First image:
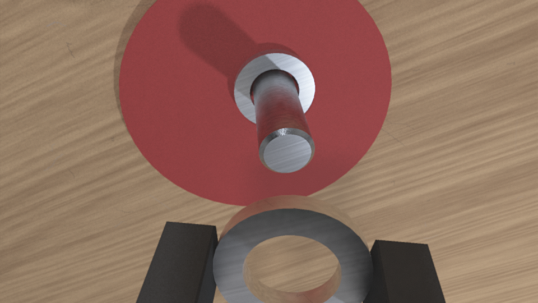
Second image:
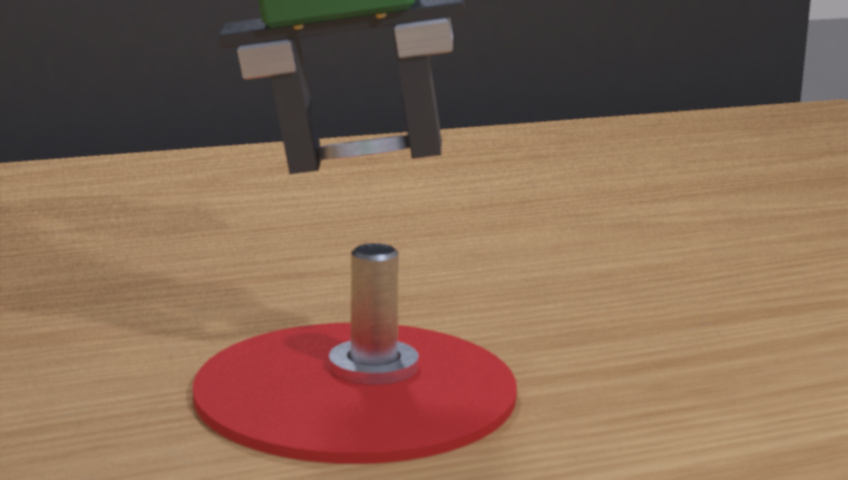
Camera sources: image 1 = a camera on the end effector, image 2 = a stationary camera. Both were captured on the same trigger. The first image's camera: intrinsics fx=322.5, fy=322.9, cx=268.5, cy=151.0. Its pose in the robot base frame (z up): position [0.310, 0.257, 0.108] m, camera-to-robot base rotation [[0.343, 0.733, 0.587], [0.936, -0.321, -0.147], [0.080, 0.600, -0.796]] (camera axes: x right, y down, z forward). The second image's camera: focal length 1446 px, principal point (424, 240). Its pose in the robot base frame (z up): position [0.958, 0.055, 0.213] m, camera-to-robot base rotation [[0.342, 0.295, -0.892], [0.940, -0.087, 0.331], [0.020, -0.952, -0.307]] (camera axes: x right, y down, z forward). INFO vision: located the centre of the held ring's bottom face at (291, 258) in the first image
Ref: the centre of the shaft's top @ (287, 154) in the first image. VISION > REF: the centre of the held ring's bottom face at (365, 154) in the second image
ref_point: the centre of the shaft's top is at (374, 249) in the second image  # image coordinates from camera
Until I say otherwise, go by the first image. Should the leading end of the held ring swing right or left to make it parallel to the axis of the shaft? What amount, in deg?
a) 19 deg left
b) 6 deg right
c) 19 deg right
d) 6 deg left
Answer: d

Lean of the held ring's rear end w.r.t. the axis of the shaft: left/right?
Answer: left

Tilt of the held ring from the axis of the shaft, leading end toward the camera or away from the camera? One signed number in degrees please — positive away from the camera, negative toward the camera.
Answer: 14

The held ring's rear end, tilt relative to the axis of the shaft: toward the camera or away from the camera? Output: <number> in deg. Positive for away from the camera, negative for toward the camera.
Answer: -14

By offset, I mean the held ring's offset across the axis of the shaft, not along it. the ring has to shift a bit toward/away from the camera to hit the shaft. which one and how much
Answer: toward, 0.8 mm
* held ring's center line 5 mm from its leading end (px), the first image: (291, 272)
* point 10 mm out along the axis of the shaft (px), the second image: (375, 227)
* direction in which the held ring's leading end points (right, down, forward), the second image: [0.13, 0.99, 0.09]
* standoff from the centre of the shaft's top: 43.5 mm
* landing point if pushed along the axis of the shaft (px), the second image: (364, 250)
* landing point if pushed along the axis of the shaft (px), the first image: (275, 158)

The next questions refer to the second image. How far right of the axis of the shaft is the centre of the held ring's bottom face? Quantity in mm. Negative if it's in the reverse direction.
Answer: -4.4

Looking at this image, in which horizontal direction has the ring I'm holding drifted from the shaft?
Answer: To the left.
